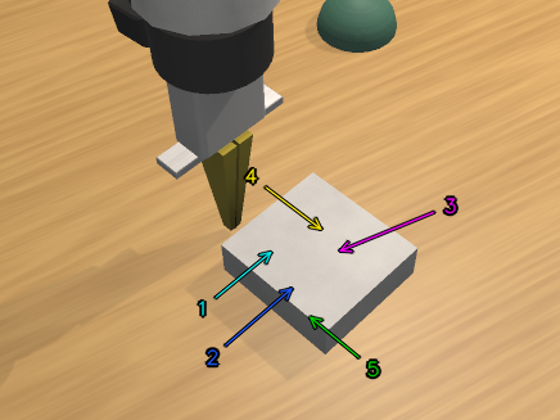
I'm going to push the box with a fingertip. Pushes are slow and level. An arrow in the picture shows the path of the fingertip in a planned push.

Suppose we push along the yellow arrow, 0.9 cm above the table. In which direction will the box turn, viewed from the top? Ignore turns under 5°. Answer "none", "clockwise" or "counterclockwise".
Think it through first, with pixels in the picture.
The push goes from (265, 187) to (320, 228).
In the picture, it goes mostly right.
The center of mass is at (318, 259).
The push's line passes above the center of mass.
Pushing right, above the center of mass, turns it clockwise.
Answer: clockwise
